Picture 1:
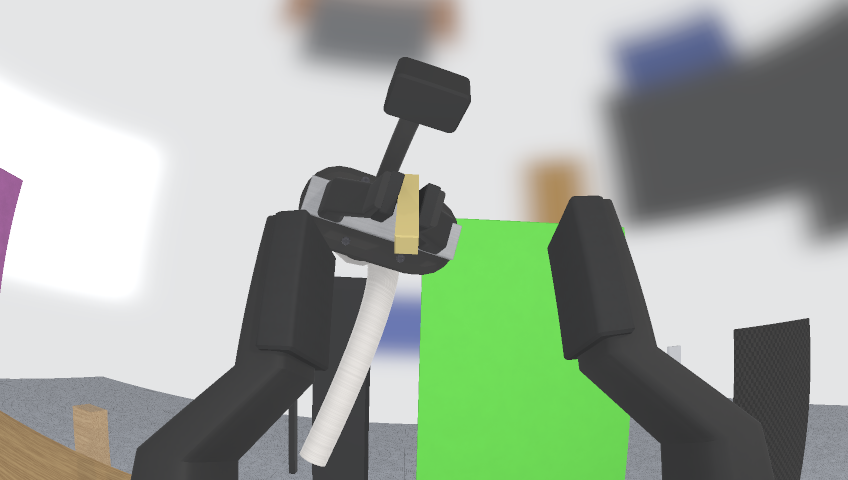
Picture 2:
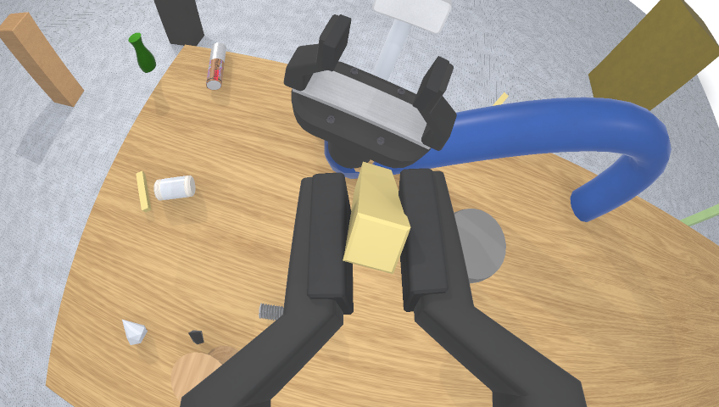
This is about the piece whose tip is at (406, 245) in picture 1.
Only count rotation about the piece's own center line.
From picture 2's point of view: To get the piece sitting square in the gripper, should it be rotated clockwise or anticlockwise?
Anticlockwise
